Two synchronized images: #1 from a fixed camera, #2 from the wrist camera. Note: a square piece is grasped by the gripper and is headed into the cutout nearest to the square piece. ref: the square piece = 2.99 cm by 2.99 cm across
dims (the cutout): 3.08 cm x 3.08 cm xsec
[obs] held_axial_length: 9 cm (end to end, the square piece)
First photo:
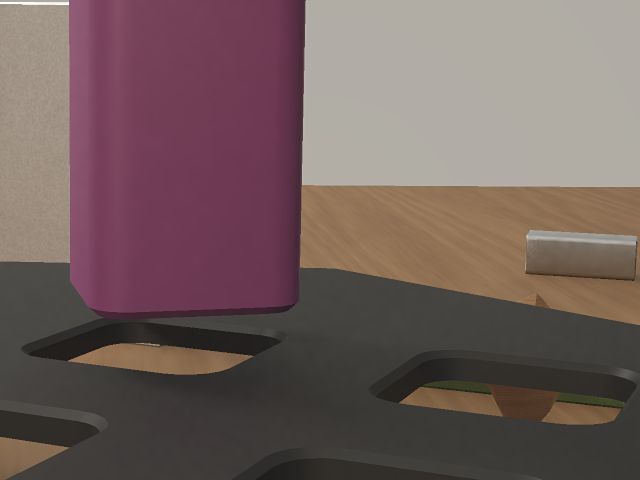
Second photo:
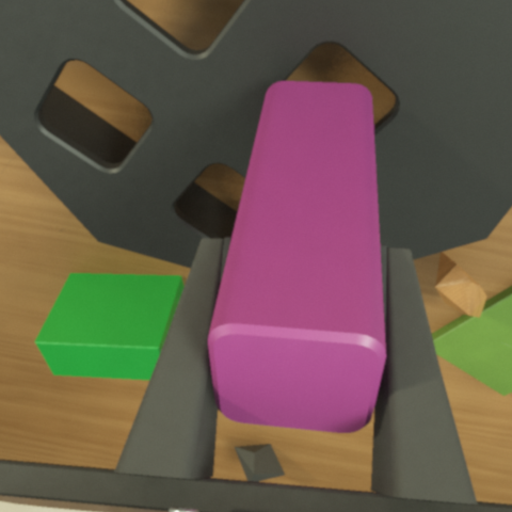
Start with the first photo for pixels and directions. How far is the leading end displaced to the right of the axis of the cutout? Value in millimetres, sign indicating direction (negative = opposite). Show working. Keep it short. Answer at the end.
Leading end at [181, 297], cutout at [158, 341]
Gap along the axis ≈ 7.3 mm
Pushed straight in, it lands at [180, 346]
Its miss has a component of 22.3 px to the right
Scale that way ≈ 6.79 px/mm
Offset = 22.3 / 6.79 = 3.3 mm
Final answer: 3.3
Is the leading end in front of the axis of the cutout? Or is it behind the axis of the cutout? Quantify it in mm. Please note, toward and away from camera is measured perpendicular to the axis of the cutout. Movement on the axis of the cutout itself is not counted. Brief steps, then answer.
The first photo: leading end at [181, 297], cutout at [158, 341]
The second photo: leading end at [316, 128], cutout at [329, 108]
Let g be the gap along the axis, d the offset away from the first photo's camera, and s the offset to the right in the first photo
s ≈ 3.3 mm
In the first photo it looks 6.5 mm out along the axis: 0.97 g + 0.22 d = 6.5
In the second photo it looks -3.5 mm across the axis (right is positive): 0.98 d - 0.21 s = -3.5
Solving: g = 7.4 mm, d = -2.9 mm
Final answer: In front, 2.9 mm
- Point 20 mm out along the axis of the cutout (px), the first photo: [159, 208]
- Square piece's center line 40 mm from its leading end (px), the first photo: [183, 21]
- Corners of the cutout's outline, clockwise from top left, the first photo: [11, 352], [120, 313], [293, 332], [204, 376]
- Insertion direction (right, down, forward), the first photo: [-0.02, 0.99, 0.15]
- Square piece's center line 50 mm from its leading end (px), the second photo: [306, 240]
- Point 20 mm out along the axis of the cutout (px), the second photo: [327, 144]
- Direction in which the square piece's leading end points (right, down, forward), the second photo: [0.12, -0.69, 0.72]
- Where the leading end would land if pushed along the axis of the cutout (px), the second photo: [317, 116]
